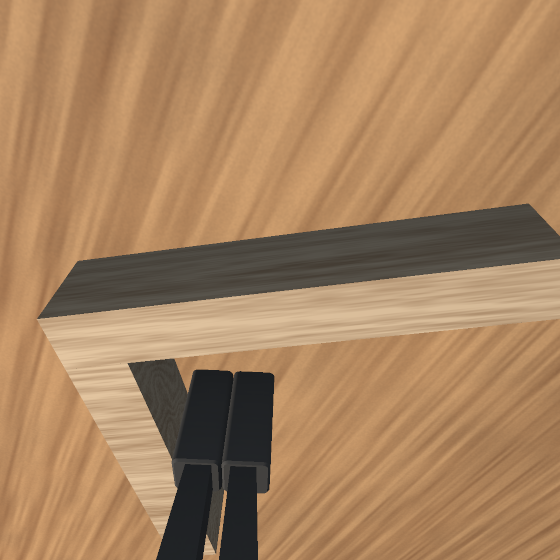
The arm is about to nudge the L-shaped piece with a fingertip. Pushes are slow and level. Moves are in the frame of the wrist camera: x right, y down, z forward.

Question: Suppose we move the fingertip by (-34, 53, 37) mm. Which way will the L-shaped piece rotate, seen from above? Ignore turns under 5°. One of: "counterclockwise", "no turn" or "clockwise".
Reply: clockwise
